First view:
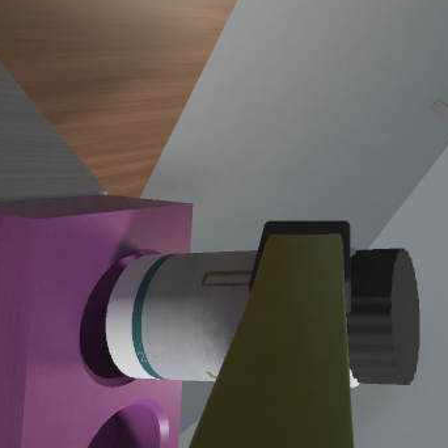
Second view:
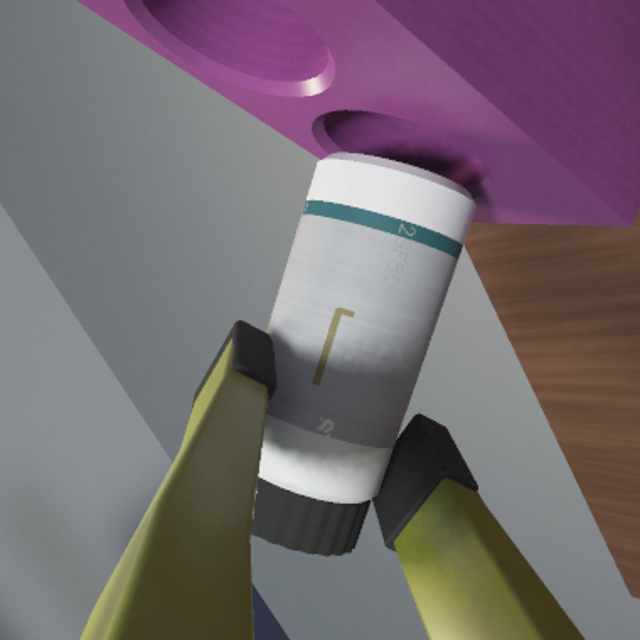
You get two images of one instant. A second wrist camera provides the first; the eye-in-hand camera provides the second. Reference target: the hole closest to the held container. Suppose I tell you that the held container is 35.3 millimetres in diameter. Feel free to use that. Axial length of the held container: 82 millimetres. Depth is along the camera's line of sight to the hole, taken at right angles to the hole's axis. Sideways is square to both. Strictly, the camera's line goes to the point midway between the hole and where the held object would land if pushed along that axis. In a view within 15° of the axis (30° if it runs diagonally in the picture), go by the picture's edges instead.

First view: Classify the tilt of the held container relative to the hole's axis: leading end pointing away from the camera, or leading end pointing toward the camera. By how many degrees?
Toward, 1°

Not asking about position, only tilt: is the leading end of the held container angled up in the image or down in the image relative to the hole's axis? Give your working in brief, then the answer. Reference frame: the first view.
Leading end at (142, 314)
50 mm back along its center line: (294, 314)
If it were straight, that would be at (288, 344)
The difference has a component of 30.8 px up in the image
At about 3.91 px/mm, that's 30.8 / 3.91 = 7.9 mm
Its rear end leans asin(7.9 / 50) = 9° that way, so its leading end points down in the image
Final answer: Down
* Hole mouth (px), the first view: (133, 315)
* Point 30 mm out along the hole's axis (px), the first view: (215, 333)
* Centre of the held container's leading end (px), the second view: (398, 177)
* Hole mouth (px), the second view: (400, 159)
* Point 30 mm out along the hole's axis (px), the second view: (349, 290)
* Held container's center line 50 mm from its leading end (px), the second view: (328, 395)
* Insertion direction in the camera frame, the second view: [0.36, -0.93, -0.04]
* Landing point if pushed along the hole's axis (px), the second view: (404, 161)
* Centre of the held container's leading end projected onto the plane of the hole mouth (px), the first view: (133, 312)
